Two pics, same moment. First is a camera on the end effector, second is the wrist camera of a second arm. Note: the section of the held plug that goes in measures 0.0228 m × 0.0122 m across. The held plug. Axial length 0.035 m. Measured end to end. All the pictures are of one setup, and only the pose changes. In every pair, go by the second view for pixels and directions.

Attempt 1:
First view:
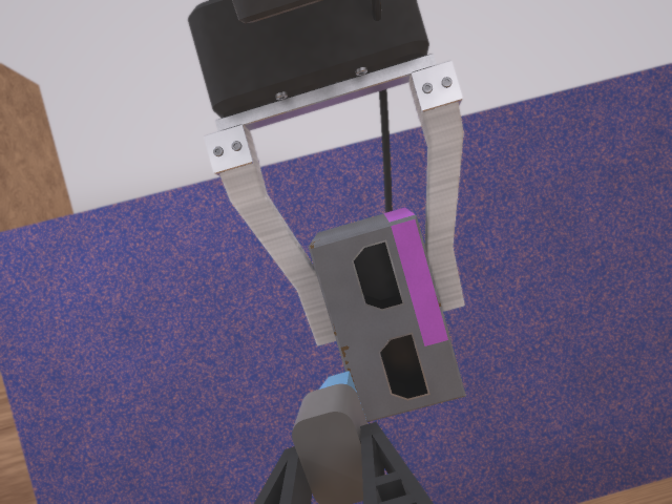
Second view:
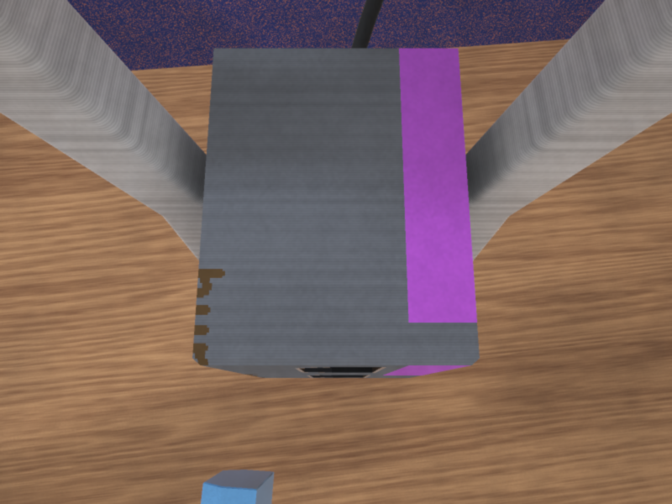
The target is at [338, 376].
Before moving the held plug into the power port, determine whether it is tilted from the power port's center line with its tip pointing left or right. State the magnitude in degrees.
3 degrees right
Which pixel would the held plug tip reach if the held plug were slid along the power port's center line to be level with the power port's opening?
[244, 376]
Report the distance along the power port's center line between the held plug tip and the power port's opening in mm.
22 mm

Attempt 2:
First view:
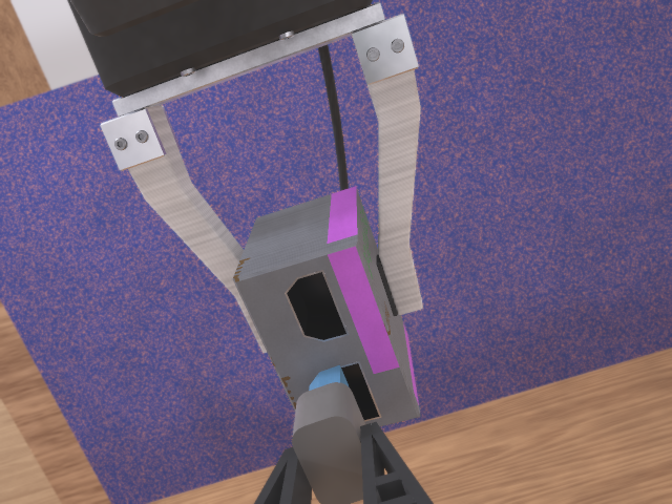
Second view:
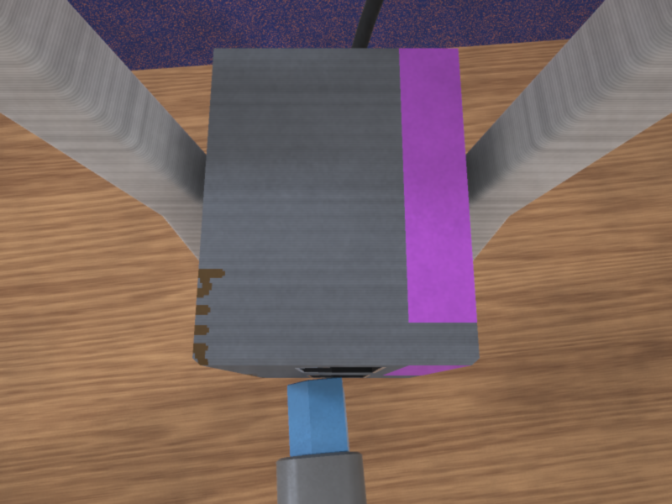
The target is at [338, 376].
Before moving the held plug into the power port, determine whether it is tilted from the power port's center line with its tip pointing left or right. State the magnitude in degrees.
4 degrees left
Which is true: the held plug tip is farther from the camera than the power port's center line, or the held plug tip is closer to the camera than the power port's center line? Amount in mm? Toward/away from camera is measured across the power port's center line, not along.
2 mm closer
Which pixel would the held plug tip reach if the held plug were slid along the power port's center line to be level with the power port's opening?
[317, 376]
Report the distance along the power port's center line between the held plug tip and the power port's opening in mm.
3 mm
